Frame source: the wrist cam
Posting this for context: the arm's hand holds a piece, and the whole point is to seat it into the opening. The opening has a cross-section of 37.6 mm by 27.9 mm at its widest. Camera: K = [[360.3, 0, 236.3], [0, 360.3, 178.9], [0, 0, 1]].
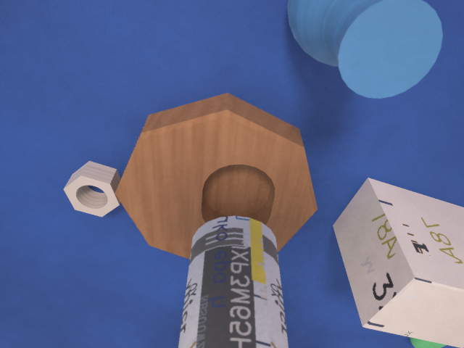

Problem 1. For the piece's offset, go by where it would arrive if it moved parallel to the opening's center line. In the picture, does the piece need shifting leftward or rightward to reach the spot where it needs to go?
It needs shifting rightward.
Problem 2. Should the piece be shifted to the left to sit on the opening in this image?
No
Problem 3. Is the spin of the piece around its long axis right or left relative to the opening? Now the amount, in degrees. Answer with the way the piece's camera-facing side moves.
5 deg left
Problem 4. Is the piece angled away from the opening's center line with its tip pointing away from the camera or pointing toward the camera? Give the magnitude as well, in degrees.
0 deg
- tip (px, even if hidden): [234, 253]
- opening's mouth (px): [237, 203]
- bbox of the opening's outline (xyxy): [201, 164, 274, 236]
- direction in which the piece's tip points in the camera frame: [0.00, -0.61, 0.79]
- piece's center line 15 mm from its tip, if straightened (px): [233, 292]
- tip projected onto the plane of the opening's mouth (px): [234, 203]
